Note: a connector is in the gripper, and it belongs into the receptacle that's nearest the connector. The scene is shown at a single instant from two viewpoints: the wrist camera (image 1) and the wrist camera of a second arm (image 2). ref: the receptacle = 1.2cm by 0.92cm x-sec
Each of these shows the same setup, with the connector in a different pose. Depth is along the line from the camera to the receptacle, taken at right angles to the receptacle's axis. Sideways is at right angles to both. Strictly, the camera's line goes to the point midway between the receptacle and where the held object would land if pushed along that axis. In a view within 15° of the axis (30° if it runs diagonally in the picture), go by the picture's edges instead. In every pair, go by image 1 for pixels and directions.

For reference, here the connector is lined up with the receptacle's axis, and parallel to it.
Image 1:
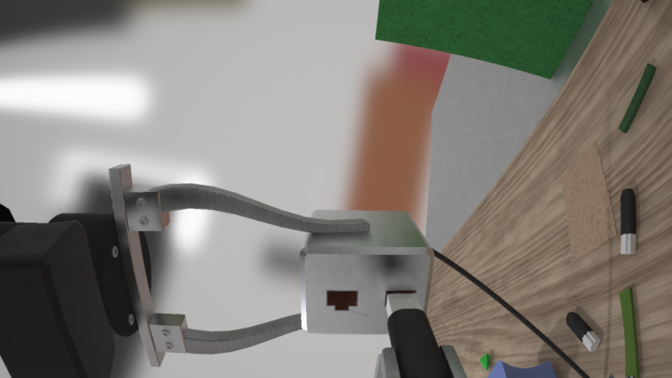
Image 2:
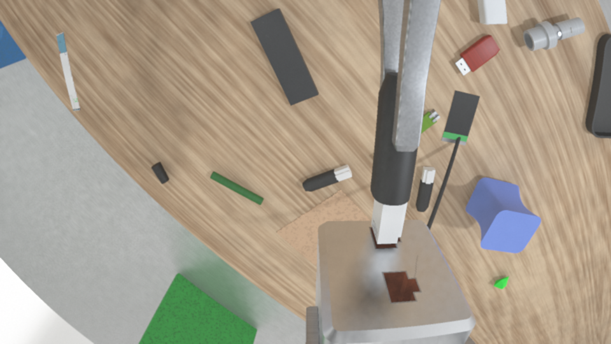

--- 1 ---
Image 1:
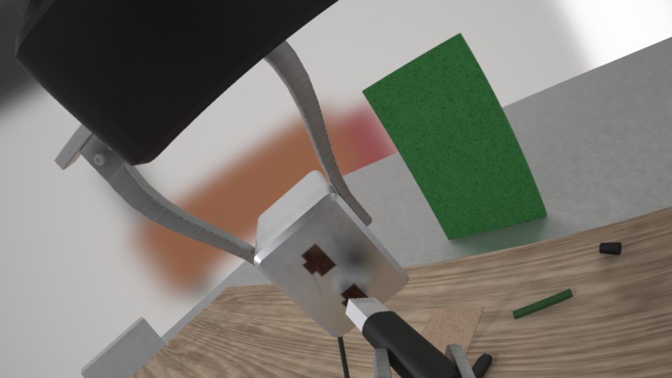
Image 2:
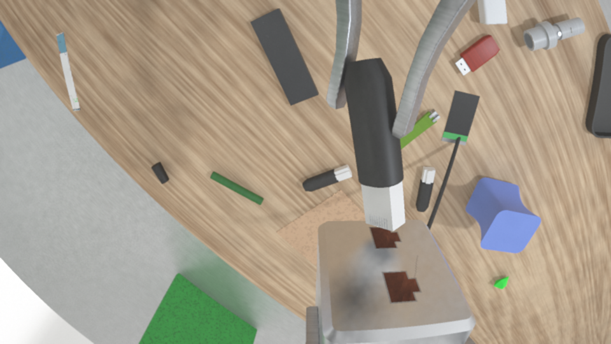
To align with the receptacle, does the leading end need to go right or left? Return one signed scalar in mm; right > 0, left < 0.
0.0
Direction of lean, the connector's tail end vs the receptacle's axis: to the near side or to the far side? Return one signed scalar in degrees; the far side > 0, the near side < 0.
5
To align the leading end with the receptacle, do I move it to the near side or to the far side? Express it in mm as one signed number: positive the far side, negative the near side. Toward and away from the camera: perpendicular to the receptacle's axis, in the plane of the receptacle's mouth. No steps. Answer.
0.1
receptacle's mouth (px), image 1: [356, 298]
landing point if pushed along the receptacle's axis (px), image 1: [356, 297]

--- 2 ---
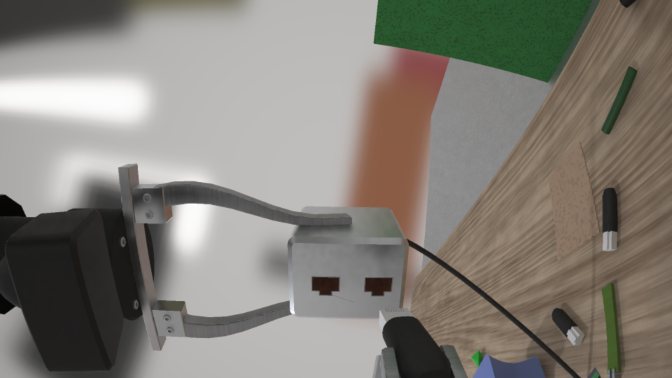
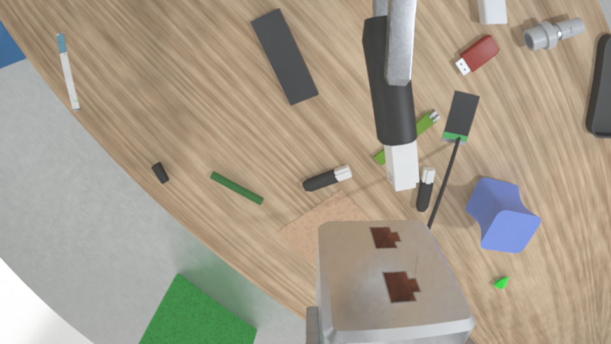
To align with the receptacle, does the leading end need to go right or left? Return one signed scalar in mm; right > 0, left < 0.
-3.2
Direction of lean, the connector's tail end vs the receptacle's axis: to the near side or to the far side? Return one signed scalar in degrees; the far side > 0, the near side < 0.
-10
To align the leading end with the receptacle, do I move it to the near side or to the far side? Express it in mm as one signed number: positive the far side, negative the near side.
-5.9
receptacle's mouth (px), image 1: [378, 284]
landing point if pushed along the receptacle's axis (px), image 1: [387, 294]

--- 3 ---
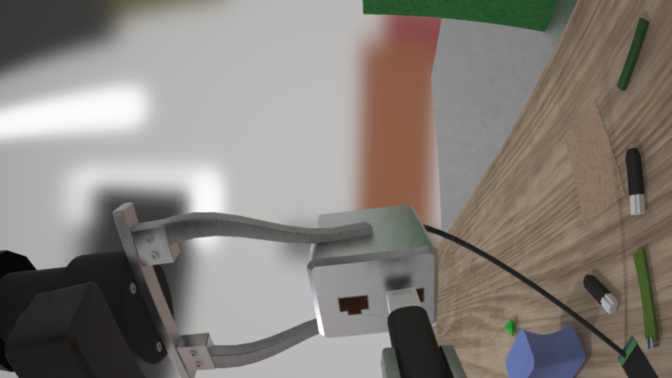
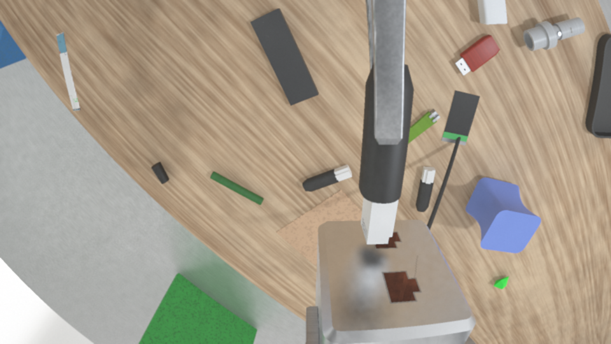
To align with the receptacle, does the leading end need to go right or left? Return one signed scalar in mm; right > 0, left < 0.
3.3
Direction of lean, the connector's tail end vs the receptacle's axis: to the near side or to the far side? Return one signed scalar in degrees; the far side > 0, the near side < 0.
0
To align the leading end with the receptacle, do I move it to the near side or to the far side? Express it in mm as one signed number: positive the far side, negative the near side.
5.3
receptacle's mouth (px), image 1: [409, 296]
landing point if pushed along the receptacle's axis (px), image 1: [399, 289]

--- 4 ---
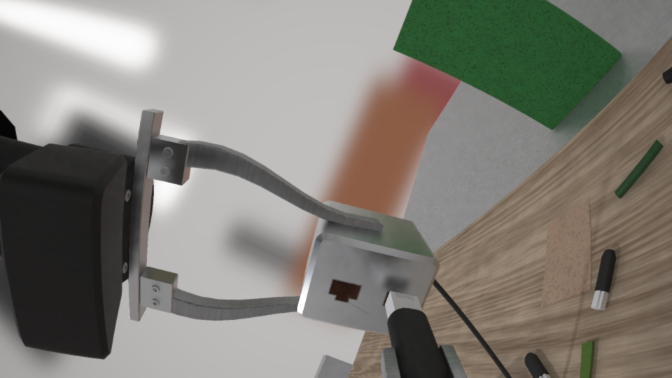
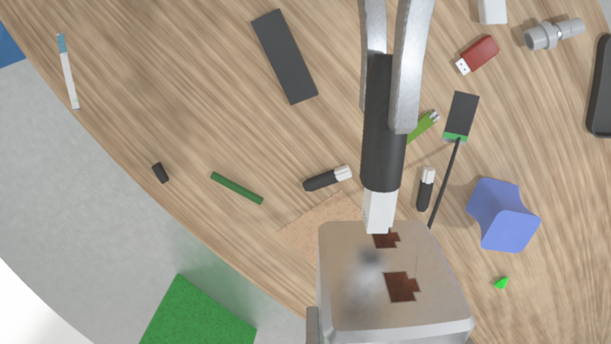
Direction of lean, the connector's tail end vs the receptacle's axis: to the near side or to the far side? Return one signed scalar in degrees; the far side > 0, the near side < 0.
0
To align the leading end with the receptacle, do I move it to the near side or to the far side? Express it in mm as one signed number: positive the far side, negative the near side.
4.4
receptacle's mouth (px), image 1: [398, 301]
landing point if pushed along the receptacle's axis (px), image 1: [398, 292]

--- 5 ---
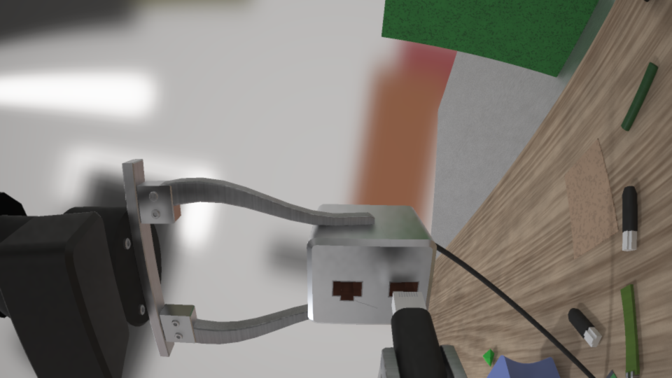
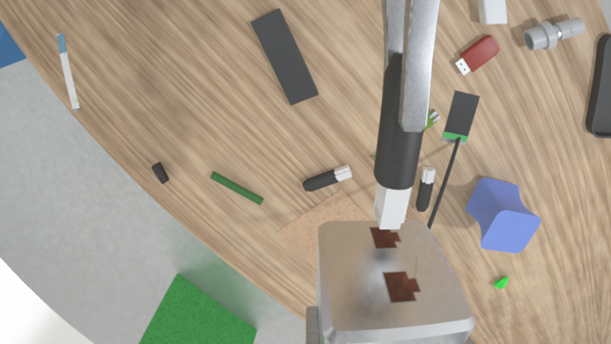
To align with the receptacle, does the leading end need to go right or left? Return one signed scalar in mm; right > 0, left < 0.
-0.1
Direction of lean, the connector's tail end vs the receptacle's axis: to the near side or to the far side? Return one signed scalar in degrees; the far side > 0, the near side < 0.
0
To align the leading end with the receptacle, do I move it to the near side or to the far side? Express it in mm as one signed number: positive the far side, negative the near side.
-0.1
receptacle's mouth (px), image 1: [403, 289]
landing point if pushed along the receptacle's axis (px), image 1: [404, 289]
